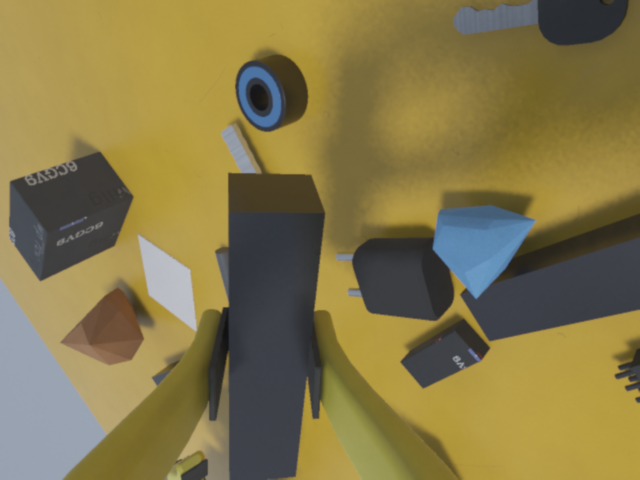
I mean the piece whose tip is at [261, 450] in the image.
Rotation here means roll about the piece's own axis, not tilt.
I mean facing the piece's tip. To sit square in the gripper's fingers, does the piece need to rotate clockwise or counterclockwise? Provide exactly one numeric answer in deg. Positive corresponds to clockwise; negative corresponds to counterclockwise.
-5
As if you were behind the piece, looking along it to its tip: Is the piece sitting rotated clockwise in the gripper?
no
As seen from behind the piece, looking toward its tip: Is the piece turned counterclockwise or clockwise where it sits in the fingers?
counterclockwise
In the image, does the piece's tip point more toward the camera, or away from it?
away
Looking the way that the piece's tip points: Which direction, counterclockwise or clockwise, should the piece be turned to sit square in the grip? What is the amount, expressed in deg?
5° clockwise
